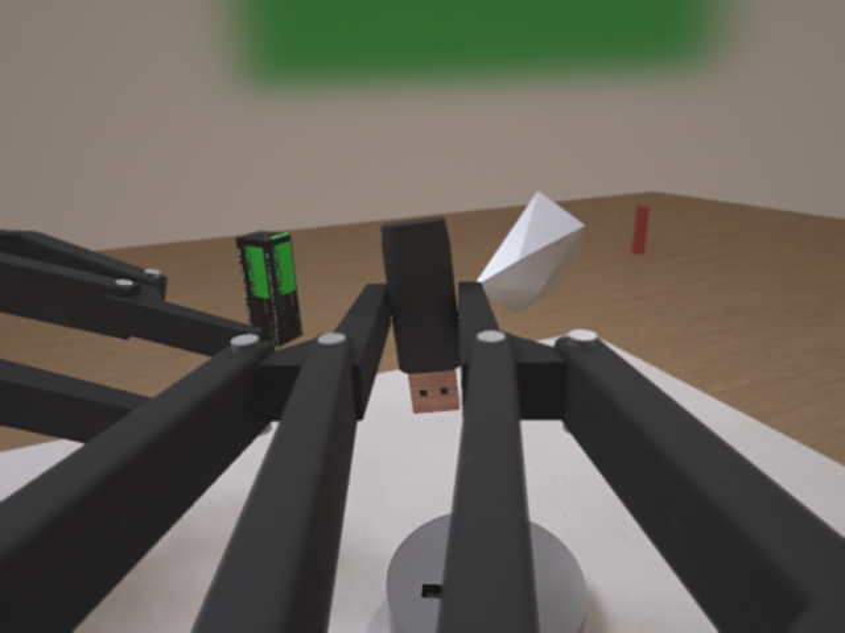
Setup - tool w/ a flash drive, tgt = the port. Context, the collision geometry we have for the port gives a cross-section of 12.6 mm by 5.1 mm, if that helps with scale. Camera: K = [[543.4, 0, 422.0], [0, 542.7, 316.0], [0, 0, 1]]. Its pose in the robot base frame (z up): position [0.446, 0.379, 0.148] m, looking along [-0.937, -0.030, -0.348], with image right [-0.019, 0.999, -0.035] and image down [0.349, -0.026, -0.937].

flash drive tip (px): (436, 408)
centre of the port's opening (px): (442, 591)
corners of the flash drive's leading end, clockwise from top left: (414, 406), (459, 402), (460, 410), (413, 414)
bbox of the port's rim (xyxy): [420, 583, 463, 599]
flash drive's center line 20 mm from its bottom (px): (427, 335)
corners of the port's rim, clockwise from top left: (422, 583), (463, 585), (463, 599), (420, 597)
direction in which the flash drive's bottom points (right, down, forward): [0.12, 0.95, 0.27]
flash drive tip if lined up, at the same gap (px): (437, 406)
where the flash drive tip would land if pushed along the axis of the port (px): (442, 594)

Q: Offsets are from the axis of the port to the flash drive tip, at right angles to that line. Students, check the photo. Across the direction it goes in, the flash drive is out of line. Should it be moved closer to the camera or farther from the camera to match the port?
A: Farther

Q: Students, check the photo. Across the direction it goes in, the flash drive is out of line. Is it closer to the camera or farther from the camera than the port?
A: Closer

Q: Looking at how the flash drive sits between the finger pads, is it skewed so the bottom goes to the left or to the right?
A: right

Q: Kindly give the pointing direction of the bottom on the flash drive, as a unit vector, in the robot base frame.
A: [0.08, 0.09, -0.99]

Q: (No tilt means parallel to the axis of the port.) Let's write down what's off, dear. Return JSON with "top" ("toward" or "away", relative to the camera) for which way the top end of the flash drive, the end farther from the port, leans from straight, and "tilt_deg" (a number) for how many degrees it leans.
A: {"top": "away", "tilt_deg": 4}

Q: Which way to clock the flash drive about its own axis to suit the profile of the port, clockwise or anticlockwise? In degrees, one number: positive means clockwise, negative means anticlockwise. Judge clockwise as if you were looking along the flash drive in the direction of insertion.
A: 3

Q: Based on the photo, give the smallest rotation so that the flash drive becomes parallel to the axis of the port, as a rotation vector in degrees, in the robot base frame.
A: [-5, 4, 0]

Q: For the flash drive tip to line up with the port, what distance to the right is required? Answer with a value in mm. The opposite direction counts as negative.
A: 0

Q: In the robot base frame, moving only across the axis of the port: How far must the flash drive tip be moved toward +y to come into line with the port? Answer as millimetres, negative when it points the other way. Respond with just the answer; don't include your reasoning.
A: 0
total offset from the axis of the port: 1 mm
